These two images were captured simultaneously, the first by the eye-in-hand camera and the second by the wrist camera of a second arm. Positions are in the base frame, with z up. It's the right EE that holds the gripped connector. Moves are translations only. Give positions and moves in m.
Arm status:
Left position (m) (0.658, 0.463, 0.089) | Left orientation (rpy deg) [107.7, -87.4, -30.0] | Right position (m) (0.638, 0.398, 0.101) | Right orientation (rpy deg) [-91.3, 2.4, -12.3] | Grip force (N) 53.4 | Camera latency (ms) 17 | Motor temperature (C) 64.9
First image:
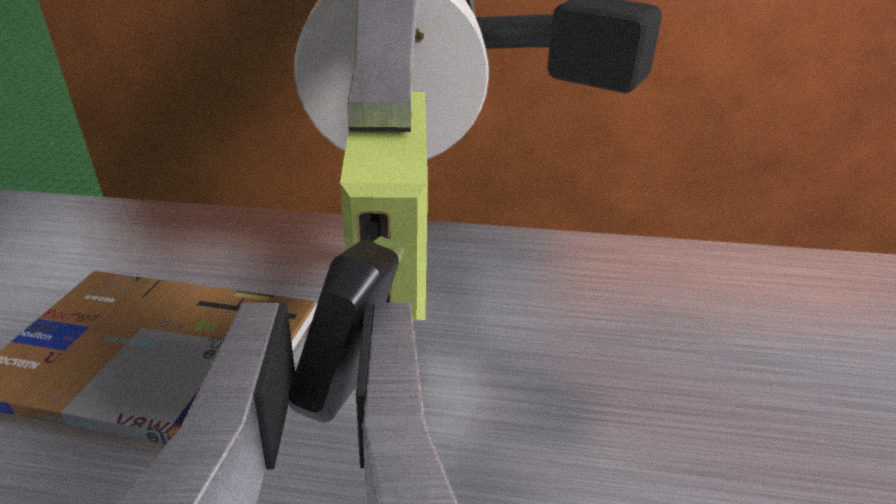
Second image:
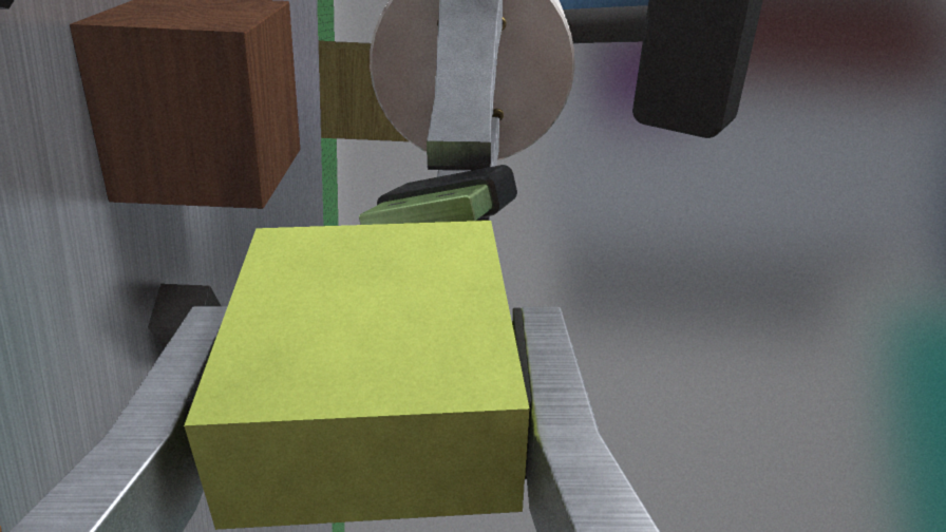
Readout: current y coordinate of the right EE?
0.398
